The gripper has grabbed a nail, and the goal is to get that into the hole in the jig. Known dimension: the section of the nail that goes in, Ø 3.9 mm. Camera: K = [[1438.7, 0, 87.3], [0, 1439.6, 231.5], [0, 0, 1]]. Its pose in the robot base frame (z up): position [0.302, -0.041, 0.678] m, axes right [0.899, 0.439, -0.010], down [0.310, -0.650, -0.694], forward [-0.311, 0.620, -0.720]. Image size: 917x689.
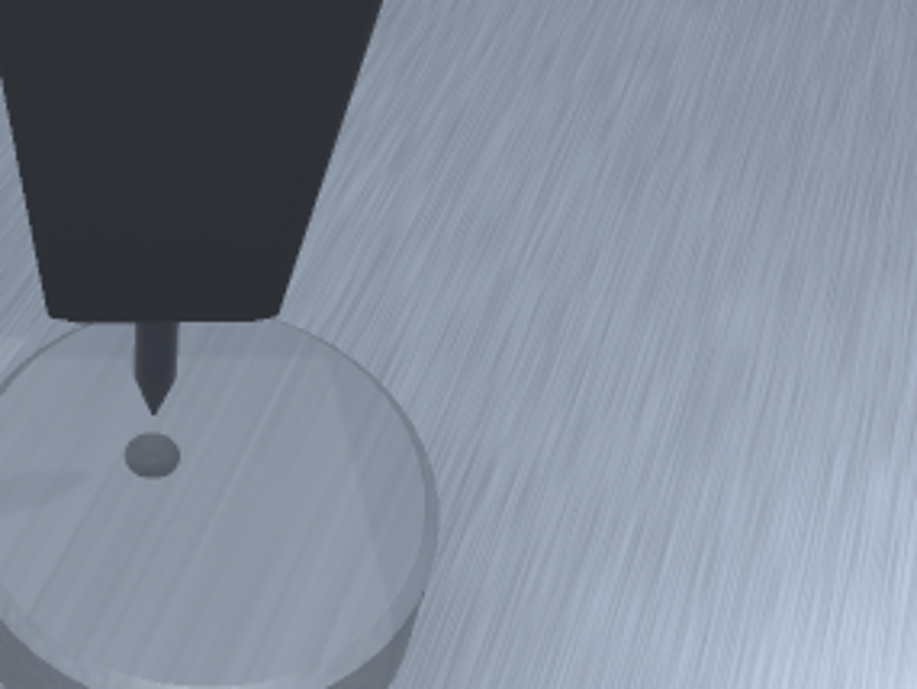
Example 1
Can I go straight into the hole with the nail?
Yes. It's lined up and straight, so push it straight in.

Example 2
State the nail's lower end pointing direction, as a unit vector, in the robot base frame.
[0.00, 0.00, -1.00]
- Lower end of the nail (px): (153, 412)
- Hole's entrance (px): (152, 455)
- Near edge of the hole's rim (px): (151, 478)
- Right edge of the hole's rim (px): (180, 456)
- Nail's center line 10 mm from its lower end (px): (156, 344)
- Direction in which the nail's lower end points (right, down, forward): [0.01, 0.69, 0.72]
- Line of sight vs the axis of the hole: 35 degrees
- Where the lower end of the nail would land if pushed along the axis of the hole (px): (152, 457)
